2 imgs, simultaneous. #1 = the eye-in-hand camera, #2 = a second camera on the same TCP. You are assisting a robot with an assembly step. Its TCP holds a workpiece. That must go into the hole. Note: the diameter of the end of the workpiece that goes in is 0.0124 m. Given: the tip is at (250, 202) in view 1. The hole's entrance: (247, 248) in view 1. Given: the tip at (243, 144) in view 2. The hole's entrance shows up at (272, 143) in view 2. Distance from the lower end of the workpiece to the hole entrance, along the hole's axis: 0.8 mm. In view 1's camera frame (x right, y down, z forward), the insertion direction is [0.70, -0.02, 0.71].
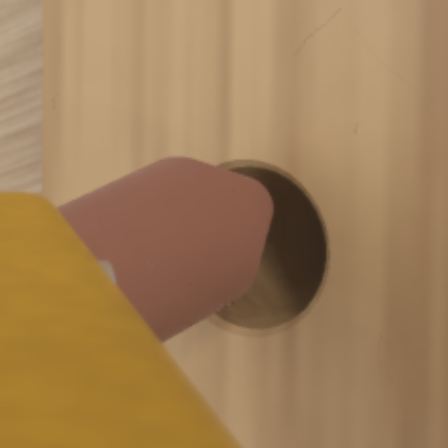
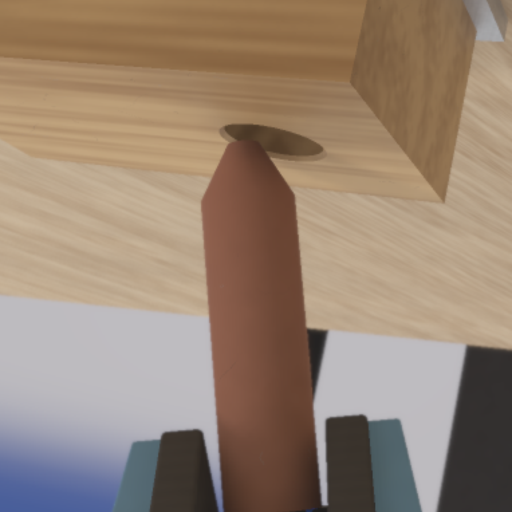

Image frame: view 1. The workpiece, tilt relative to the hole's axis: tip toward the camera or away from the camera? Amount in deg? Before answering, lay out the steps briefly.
Tip at (250, 202)
10 mm back along its center line: (172, 242)
If it were straight, that would be at (183, 209)
The difference has a component of 18.5 px away from the camera
At about 11.17 px/mm, that's 18.5 / 11.17 = 1.7 mm
Its rear end leans asin(1.7 / 10) = 10° that way, so its tip points toward the camera
Final answer: Toward, 10°
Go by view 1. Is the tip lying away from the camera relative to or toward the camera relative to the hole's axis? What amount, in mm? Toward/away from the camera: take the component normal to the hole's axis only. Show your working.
View 1: tip at (250, 202), hole at (247, 248)
View 2: tip at (243, 144), hole at (272, 143)
Let g be the gap along the axis, d the offset away from view 1's camera, and s the offset downward in view 1
s ≈ -3.6 mm
In view 1 it looks -0.9 mm out along the axis: 0.51 g + 0.86 d + 0.02 s = -0.9
In view 2 it looks 1.0 mm out along the axis: 0.96 g + 0.22 d - 0.16 s = 1.0
Solving: g = 0.8 mm, d = -1.4 mm
Final answer: Toward, 1.4 mm
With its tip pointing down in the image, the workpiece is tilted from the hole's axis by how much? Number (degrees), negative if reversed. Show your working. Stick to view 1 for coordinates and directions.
Tip at (250, 202)
10 mm back along its center line: (172, 242)
If it were straight, that would be at (183, 209)
The difference has a component of 31.0 px down in the image
At about 13.04 px/mm, that's 31.0 / 13.04 = 2.4 mm
Its rear end leans asin(2.4 / 10) = 14° that way, so its tip points up in the image
Final answer: -14
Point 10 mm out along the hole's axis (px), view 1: (180, 258)
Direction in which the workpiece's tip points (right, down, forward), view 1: [0.76, -0.28, 0.59]
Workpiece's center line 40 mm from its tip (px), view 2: (268, 450)
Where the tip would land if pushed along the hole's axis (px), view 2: (244, 139)
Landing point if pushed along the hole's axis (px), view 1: (255, 202)
